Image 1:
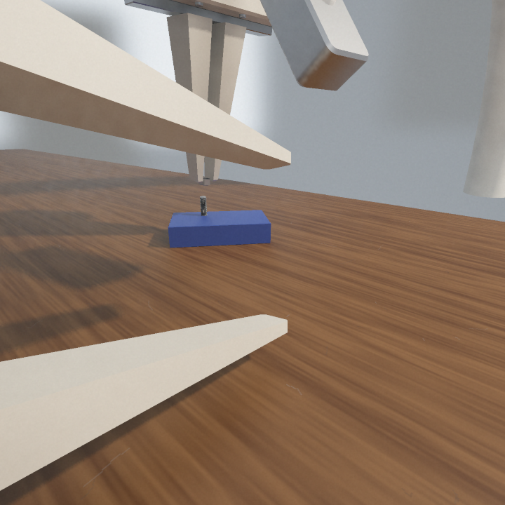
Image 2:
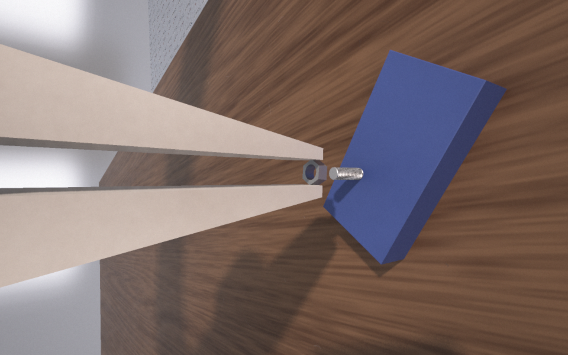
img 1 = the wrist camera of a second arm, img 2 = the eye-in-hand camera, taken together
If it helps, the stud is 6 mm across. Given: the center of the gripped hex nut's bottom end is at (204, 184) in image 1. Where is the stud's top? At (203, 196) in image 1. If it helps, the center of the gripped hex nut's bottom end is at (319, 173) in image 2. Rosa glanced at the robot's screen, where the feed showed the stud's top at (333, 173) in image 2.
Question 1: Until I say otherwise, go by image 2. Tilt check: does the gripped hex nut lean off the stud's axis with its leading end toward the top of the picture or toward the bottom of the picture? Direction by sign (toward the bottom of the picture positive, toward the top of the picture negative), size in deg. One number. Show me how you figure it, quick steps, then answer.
Leading end at (319, 173)
10 mm back along its center line: (301, 171)
If it were straight, that would be at (300, 172)
The difference has a component of 1.5 px toward the top of the picture
At about 2.44 px/mm, that's 1.5 / 2.44 = 0.6 mm
Its tail end leans asin(0.6 / 10) = 3° that way, so its leading end points toward the bottom of the picture
Final answer: +3
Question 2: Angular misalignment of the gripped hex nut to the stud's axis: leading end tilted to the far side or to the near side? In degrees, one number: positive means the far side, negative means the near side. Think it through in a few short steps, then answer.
If it were straight, the gripped hex nut would be seen about 48° from end-on
It's seen about 45° from end-on
Its tail end leans 48 - 45 = 3° to the near side, so its leading end points to the far side
Final answer: +3
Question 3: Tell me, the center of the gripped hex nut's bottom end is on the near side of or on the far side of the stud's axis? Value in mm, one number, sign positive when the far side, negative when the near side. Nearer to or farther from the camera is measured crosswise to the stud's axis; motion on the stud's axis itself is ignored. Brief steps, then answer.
Image 2: leading end at (319, 173), stud at (333, 173)
Image 1: leading end at (204, 184), stud at (203, 196)
Let g be the gap along the axis, d the offset away from image 2's camera, and s the offset downward in image 2
s ≈ -0.1 mm
In image 2 it looks 5.9 mm out along the axis: 0.72 g + 0.7 d = 5.9
In image 1 it looks 10.8 mm out along the axis: 0.98 g + 0.18 d - 0.1 s = 10.8
Solving: g = 11.7 mm, d = -3.6 mm
Final answer: -3.6
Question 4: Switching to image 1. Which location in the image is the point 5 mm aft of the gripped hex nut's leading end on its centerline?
(204, 178)
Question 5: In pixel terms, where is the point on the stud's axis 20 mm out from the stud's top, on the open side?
(201, 174)
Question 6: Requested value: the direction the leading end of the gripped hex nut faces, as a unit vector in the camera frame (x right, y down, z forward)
[-0.09, 0.93, 0.37]
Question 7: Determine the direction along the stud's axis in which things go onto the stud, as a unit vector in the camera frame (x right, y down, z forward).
[-0.01, 0.93, 0.36]
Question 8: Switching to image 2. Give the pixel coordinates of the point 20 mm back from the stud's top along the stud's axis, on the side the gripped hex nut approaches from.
(298, 173)
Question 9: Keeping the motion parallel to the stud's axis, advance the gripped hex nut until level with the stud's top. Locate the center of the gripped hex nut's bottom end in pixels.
(338, 173)
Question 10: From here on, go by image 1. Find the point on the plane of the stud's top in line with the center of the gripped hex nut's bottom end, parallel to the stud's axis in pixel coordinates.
(205, 197)
